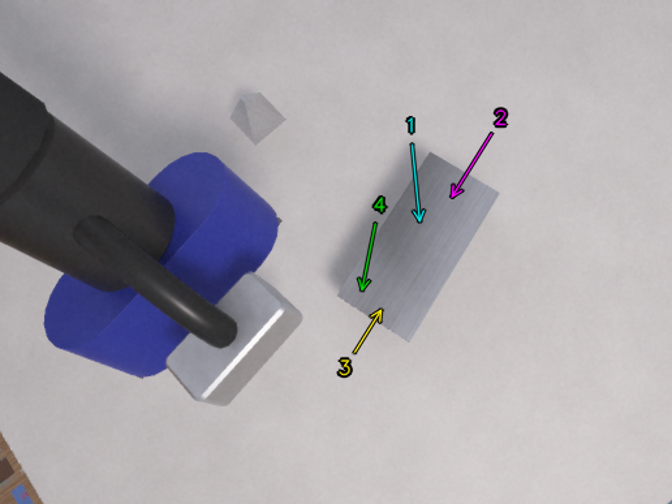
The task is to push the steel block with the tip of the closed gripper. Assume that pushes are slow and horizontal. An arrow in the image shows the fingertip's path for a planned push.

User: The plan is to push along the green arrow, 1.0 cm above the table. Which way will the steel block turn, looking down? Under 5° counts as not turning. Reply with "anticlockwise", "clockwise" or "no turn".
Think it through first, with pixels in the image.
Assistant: The push goes from (375, 223) to (362, 289).
In the image, it goes mostly down.
The center of mass is at (419, 249).
The push's line passes left of the center of mass.
Pushing down, left of the center of mass, turns it counterclockwise.
Answer: anticlockwise
